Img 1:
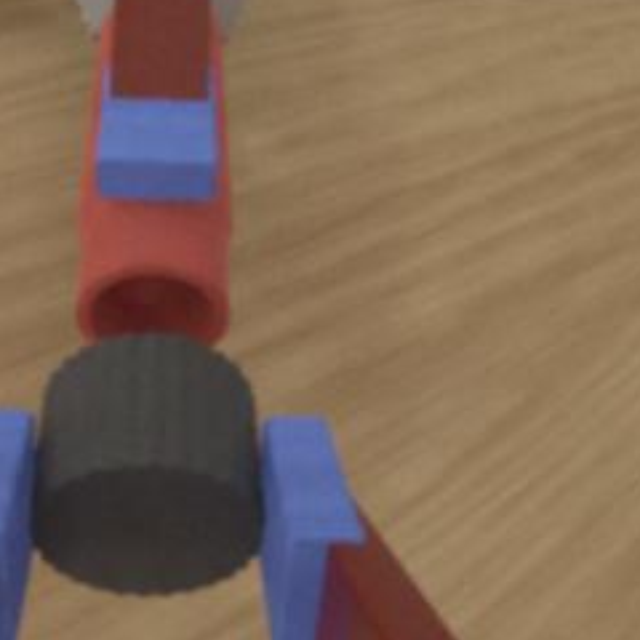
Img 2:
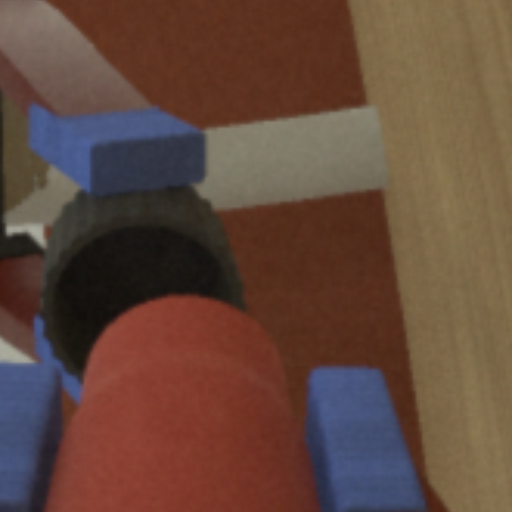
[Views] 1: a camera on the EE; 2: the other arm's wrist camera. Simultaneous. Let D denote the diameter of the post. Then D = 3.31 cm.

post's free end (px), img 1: (152, 319)
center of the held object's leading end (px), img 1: (149, 409)
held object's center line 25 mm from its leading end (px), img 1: (147, 520)
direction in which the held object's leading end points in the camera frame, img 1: [-0.01, -0.70, 0.71]
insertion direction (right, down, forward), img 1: [0.00, -0.76, 0.65]
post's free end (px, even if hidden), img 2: (185, 386)
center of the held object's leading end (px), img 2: (143, 311)
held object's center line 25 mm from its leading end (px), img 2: (138, 264)
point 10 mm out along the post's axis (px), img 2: (185, 359)
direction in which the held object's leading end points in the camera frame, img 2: [0.10, 0.37, -0.92]
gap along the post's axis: 29.8 mm
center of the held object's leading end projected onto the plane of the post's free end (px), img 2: (135, 384)
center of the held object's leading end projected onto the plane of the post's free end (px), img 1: (152, 292)

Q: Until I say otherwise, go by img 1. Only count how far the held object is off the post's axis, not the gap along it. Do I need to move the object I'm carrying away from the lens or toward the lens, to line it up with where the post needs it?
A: I need to move it away from the lens.

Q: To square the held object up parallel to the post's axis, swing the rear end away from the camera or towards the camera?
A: away

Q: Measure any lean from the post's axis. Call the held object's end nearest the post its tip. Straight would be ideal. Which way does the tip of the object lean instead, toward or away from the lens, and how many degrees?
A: Away from the lens, 5°
